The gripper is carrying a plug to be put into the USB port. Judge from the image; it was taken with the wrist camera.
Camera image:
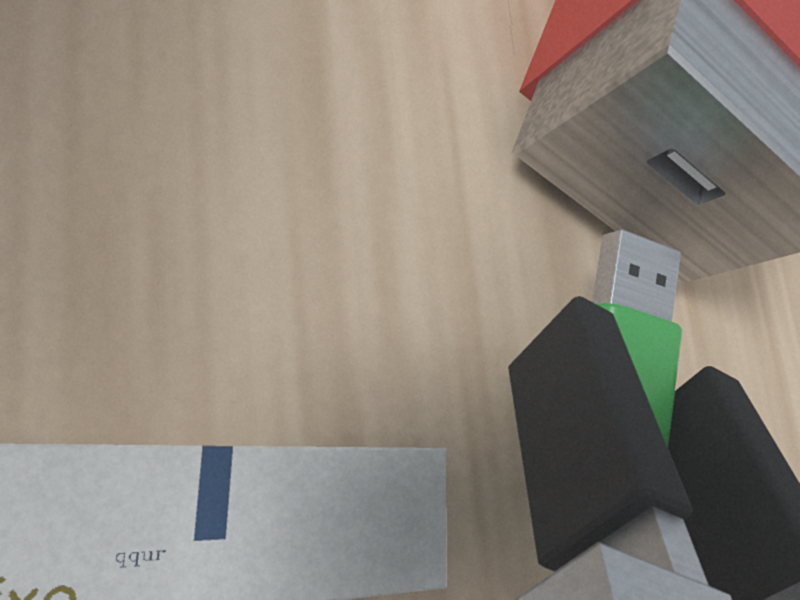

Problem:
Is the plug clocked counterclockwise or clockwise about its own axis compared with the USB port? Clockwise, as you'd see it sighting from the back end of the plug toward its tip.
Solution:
counterclockwise
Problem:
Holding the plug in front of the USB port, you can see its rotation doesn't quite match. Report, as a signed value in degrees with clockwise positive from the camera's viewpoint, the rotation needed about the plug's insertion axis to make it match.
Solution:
+3.9 degrees
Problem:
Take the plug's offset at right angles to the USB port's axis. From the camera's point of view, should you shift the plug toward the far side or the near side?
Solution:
The near side
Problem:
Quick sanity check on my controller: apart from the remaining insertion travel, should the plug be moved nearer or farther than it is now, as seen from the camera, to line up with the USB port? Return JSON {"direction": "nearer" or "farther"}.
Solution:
{"direction": "nearer"}
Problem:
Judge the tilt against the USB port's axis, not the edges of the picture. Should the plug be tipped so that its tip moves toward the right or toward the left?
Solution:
Its tip should move toward the right.
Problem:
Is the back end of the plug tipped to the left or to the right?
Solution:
right
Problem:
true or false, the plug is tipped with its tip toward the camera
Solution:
true
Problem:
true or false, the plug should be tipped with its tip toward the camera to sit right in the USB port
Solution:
false
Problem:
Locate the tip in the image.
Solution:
(641, 242)
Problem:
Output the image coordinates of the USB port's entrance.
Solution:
(685, 177)
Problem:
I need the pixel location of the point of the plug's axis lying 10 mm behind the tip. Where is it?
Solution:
(633, 303)
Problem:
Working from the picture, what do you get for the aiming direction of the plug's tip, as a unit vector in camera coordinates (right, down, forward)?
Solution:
[0.21, -0.96, 0.19]
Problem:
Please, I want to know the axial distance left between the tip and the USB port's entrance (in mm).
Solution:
9
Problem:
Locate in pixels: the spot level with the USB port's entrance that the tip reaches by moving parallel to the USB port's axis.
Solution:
(653, 196)
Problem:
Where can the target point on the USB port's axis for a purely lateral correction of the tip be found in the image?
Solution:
(675, 226)
